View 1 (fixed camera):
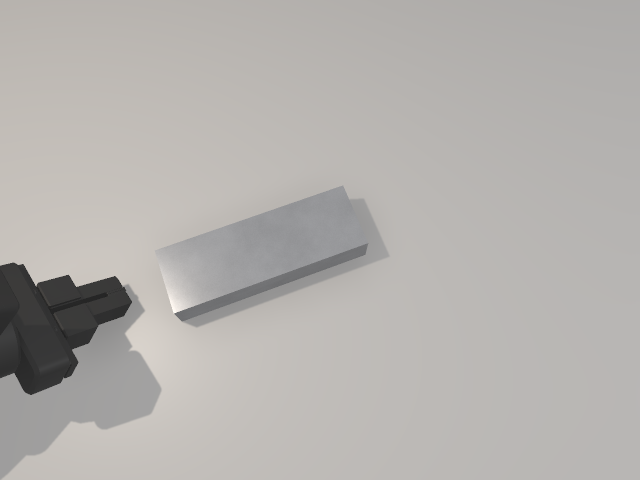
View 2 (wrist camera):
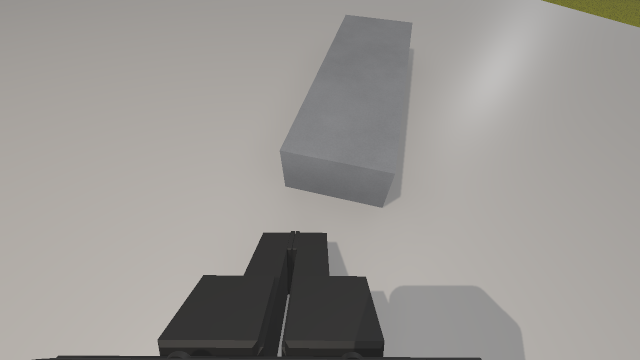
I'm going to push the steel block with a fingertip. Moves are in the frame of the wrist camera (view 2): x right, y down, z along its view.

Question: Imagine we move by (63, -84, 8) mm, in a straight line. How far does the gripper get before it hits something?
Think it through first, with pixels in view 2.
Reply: Path of the gripper's tip: (295, 251) to (425, 74)
Height above the table: 9 mm to 54 mm
After 43 mm, a finger hits the steel block at (377, 170).
Answer: About 43 mm

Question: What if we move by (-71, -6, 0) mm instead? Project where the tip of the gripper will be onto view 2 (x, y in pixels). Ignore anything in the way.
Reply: (139, 238)
